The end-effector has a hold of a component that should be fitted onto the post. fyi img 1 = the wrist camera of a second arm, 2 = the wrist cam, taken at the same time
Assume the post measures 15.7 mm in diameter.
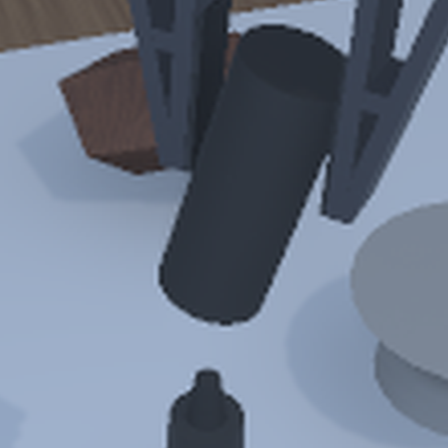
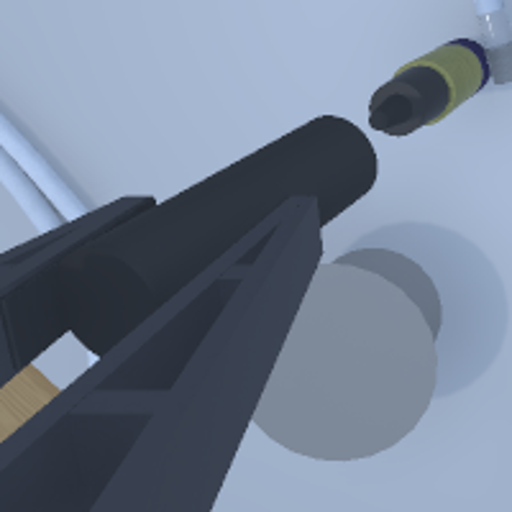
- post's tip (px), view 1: (208,377)
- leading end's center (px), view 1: (210,287)
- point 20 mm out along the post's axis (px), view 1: (211,297)
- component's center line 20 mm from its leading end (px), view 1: (245,198)
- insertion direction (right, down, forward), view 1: [-0.04, 0.65, 0.75]
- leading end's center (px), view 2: (338,157)
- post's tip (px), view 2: (378,120)
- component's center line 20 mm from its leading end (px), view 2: (259,208)
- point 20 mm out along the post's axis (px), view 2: (335,148)
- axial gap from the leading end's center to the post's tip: 21 mm
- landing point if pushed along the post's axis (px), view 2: (382,128)
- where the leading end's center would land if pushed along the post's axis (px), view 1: (207,369)

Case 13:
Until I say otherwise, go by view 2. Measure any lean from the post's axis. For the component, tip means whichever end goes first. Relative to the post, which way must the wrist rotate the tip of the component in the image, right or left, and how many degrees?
Left, 13 degrees

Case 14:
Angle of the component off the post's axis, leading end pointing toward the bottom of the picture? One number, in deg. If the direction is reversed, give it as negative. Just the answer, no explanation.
-8

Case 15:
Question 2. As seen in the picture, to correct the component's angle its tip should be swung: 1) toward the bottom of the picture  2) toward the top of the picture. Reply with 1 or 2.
1

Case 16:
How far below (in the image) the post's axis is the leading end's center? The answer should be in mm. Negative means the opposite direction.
+2

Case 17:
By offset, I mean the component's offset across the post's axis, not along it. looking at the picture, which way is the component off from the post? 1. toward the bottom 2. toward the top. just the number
1

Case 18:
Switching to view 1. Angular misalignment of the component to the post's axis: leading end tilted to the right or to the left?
left

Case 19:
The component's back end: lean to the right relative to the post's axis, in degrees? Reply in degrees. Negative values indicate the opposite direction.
+15
